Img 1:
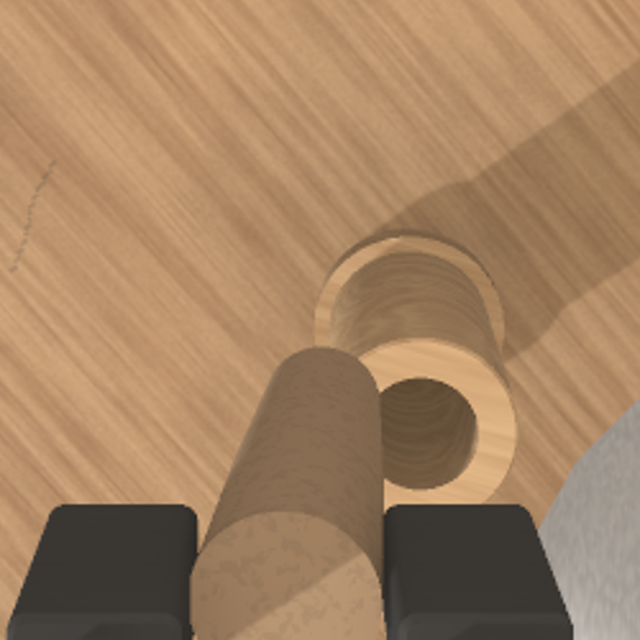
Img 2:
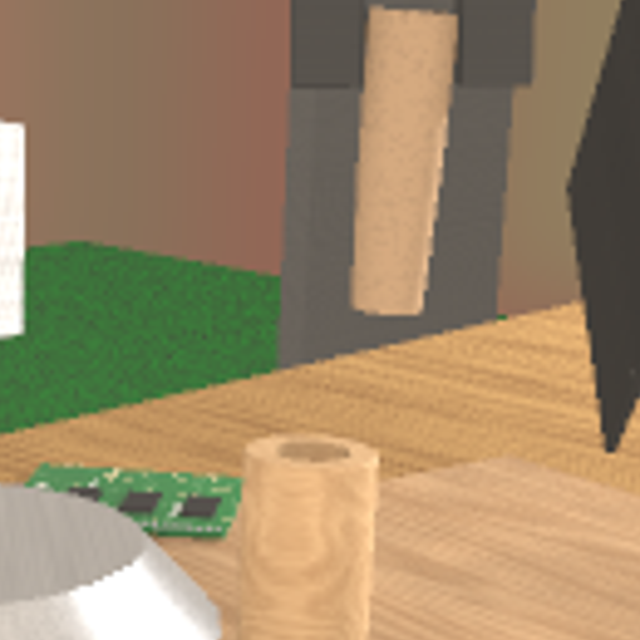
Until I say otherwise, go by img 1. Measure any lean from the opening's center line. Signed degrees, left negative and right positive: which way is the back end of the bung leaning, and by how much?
-2°
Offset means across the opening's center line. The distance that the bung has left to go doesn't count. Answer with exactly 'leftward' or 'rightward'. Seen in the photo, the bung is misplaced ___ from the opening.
leftward
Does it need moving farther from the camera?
Yes.
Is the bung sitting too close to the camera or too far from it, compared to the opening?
Too close
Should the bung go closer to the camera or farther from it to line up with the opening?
Farther
